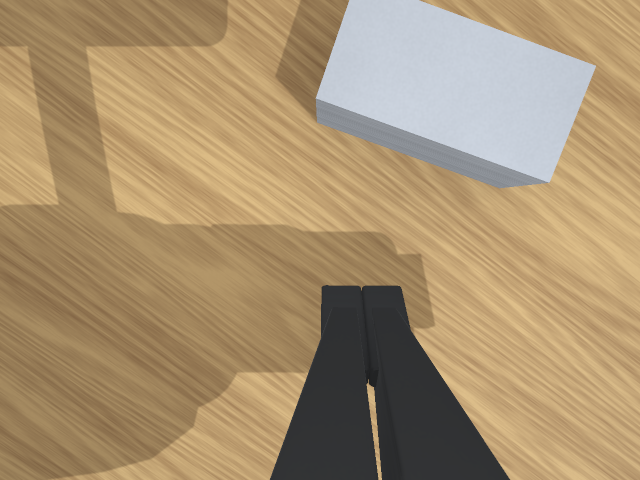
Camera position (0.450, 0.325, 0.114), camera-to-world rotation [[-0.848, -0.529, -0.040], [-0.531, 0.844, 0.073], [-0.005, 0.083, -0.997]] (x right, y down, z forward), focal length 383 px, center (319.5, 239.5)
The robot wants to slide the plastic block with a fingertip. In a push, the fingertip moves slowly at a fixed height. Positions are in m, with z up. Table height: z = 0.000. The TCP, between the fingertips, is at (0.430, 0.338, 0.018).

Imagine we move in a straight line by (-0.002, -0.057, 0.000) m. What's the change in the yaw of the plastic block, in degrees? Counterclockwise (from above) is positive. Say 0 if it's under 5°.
30

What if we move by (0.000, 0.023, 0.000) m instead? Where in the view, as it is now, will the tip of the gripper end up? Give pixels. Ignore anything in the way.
(313, 367)

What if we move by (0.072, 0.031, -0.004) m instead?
(64, 244)
